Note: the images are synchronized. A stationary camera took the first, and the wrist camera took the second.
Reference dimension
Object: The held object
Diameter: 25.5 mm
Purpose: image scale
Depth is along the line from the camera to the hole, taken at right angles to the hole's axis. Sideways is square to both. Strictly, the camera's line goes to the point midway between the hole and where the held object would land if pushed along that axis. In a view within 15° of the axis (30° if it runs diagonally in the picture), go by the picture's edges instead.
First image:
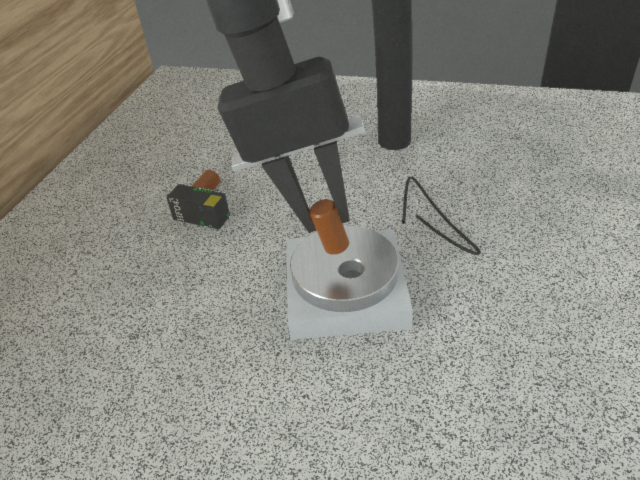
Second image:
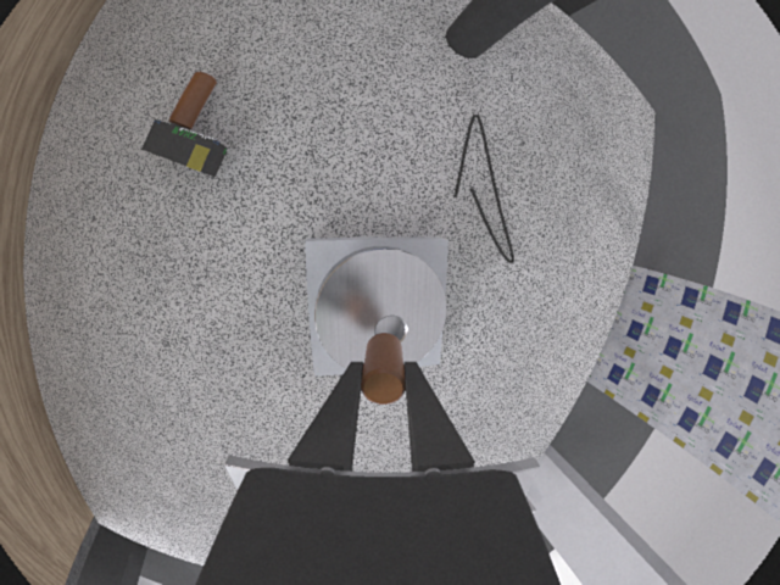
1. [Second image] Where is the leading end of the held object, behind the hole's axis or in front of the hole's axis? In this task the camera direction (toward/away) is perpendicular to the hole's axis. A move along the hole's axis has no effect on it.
in front
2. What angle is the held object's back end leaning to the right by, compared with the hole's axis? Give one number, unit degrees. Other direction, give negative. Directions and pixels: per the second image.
-12
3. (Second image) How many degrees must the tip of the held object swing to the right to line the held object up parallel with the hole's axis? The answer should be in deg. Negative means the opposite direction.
-12
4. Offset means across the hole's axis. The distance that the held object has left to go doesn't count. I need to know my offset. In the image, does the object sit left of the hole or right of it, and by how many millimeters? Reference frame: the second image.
Left of it, 11 mm
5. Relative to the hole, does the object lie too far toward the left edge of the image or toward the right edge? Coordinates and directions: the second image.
It lies too far toward the left edge.
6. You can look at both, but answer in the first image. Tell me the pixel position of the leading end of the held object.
[337, 246]
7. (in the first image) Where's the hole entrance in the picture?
[351, 268]
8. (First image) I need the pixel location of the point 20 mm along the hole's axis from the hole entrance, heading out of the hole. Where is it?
[350, 253]
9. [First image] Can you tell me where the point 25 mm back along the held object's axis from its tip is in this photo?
[330, 228]
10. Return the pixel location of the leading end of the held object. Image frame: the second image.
[384, 347]
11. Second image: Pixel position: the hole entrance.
[391, 331]
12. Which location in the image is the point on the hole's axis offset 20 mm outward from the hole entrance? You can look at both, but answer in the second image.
[397, 341]
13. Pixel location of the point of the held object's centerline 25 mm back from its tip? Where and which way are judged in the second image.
[383, 365]
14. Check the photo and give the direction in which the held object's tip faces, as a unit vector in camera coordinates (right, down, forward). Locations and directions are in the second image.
[0.00, -0.25, 0.97]
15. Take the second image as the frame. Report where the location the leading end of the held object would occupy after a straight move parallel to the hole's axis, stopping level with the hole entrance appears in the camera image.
[376, 331]
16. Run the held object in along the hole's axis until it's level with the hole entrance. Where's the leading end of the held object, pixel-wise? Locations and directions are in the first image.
[338, 268]
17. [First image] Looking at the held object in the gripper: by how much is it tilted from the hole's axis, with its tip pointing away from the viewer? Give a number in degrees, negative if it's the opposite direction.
1
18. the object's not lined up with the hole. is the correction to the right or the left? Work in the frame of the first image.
to the right
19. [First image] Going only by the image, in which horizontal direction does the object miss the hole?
Leftward
